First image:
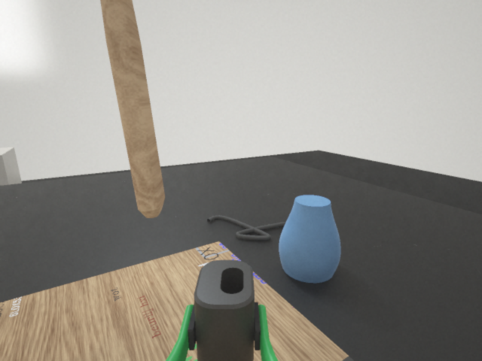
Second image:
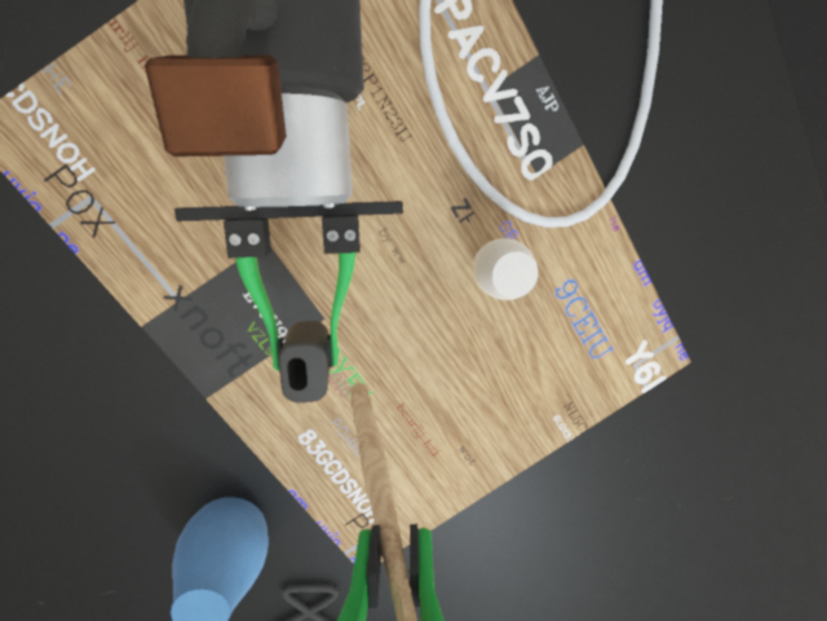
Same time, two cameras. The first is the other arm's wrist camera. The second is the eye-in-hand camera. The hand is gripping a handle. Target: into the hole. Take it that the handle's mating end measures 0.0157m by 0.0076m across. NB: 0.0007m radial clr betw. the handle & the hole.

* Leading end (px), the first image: [153, 212]
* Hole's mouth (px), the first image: [232, 279]
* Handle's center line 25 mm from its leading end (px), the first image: [142, 145]
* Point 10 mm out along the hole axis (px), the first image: [232, 256]
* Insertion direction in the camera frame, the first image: [0.00, 0.97, 0.26]
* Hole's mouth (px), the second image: [297, 374]
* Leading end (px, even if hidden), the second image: [359, 396]
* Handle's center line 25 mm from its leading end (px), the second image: [364, 422]
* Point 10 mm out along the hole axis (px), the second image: [295, 382]
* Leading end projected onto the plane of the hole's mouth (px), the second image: [358, 371]
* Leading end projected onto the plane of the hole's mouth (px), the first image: [159, 278]
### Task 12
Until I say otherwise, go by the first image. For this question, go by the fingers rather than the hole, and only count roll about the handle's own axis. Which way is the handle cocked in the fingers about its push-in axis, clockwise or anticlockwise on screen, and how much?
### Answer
anticlockwise, 4.2°
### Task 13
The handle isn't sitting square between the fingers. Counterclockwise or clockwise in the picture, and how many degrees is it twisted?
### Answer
Counterclockwise, 4.2°
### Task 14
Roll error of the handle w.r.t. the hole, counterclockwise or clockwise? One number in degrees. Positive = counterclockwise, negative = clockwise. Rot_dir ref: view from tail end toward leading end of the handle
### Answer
3.8
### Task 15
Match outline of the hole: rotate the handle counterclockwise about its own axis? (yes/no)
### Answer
No
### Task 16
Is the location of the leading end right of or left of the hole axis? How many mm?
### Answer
27.8 mm left
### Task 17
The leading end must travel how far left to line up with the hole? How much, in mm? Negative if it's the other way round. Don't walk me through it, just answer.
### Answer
-27.8
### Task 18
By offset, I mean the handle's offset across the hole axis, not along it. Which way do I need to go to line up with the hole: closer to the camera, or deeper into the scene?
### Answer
Closer to the camera.
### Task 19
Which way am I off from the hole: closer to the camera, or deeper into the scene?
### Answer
Deeper into the scene.
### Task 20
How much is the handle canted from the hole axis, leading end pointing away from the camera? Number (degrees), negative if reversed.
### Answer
1.5
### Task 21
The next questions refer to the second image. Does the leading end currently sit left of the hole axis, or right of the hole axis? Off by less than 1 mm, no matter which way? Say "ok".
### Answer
Right
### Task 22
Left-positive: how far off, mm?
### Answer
-28.1 mm
